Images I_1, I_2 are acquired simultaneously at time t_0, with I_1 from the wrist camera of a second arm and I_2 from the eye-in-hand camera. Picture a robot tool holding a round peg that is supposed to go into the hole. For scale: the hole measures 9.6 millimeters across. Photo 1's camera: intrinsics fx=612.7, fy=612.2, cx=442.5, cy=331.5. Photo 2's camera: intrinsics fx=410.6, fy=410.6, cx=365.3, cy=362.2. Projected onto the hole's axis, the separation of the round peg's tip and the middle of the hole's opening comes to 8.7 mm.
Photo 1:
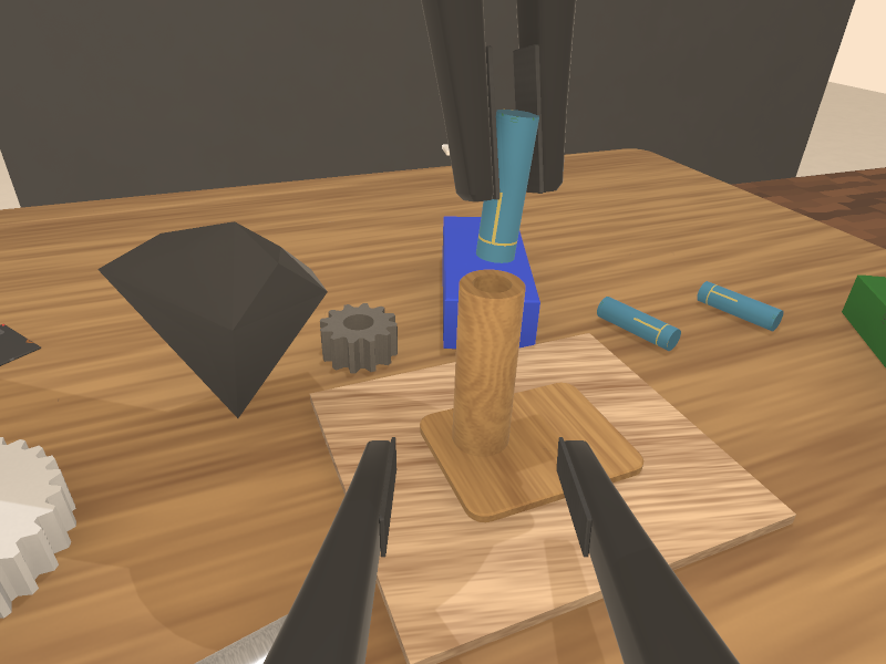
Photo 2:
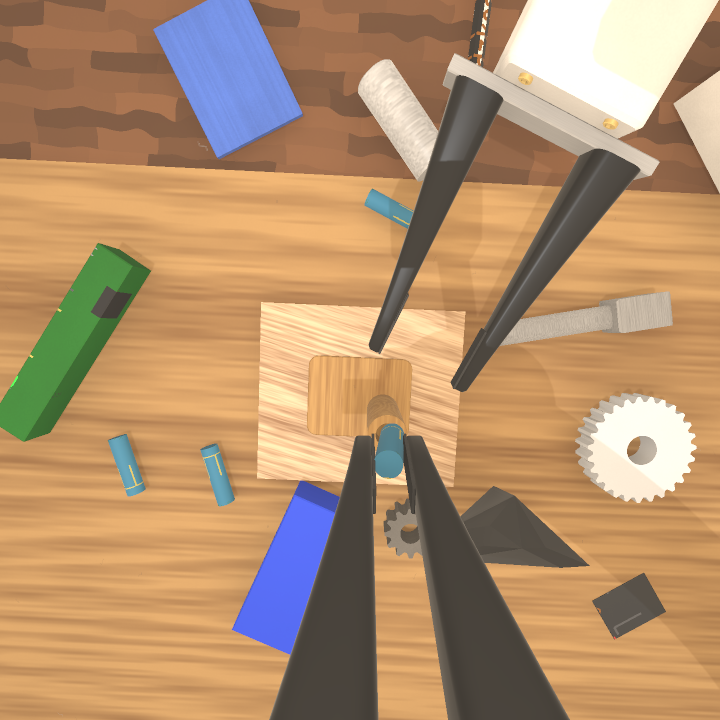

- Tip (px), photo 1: (495, 255)

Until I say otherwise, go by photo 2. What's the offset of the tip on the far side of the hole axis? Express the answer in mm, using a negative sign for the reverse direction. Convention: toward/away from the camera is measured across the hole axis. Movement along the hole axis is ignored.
-2
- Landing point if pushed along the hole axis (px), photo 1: (492, 289)
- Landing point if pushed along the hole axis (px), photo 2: (390, 429)

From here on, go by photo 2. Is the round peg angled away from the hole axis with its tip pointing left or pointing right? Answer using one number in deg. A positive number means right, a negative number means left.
6
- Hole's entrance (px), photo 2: (387, 435)
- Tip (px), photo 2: (392, 434)
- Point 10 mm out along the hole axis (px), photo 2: (388, 442)
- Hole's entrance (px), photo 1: (492, 283)
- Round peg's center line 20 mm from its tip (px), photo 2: (390, 452)
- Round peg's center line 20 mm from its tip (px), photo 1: (509, 169)
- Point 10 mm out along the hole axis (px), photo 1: (495, 245)

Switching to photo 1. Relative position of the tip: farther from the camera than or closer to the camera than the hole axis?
Closer

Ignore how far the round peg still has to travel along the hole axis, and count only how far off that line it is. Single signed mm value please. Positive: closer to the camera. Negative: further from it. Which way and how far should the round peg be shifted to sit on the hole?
-3
